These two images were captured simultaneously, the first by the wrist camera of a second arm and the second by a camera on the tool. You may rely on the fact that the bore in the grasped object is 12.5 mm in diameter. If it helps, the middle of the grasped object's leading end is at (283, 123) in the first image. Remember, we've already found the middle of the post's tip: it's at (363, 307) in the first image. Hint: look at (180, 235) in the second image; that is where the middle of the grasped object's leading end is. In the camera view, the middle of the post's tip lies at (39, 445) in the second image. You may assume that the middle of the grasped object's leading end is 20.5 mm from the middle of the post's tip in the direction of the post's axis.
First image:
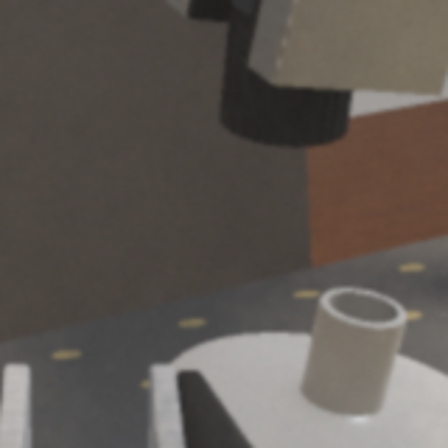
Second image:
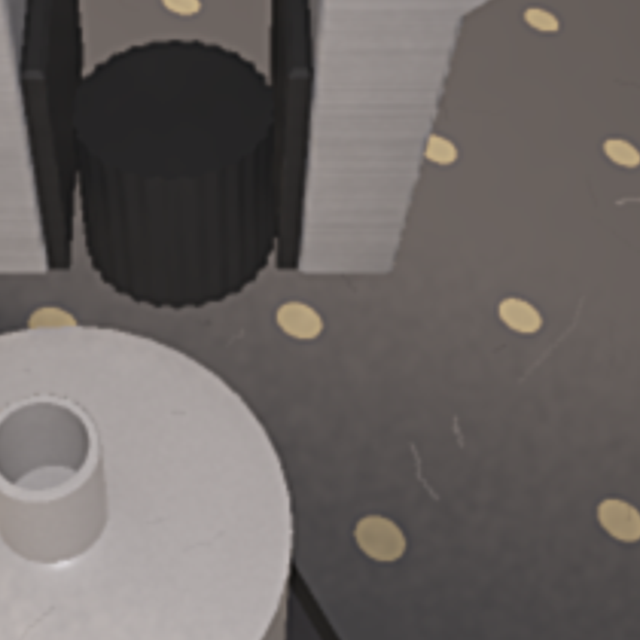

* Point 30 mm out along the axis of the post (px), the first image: (415, 91)
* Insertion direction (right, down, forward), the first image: [-0.13, 0.86, 0.49]
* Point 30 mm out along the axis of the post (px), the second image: (6, 263)
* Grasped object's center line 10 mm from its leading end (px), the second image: (175, 157)
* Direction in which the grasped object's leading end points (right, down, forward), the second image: [0.04, 0.70, 0.72]
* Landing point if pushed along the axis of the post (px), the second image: (184, 358)
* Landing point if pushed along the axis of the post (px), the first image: (254, 264)

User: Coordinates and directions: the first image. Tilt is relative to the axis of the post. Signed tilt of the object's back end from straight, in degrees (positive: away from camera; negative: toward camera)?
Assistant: -3.6°

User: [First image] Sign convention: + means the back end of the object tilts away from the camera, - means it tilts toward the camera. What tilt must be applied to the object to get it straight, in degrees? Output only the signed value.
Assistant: +3.6

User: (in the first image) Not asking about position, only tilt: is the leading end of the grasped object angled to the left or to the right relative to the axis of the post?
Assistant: Right

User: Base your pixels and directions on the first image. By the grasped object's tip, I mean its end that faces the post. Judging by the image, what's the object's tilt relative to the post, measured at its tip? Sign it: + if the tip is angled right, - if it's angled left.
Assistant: 4.2°

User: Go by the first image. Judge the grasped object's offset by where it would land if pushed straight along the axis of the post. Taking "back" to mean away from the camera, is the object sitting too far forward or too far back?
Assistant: too far back
